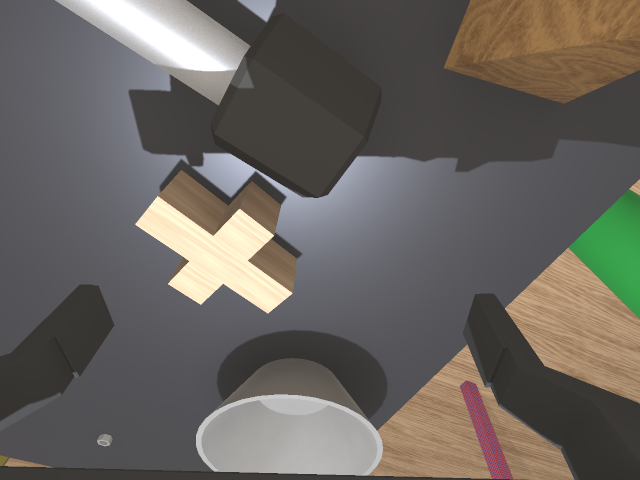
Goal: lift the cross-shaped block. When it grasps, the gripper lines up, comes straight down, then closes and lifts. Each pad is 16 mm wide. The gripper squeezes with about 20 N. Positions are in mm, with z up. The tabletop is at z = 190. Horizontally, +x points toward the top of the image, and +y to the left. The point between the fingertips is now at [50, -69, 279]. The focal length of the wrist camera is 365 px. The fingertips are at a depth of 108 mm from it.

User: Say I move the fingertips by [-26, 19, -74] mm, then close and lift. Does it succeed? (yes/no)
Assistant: yes
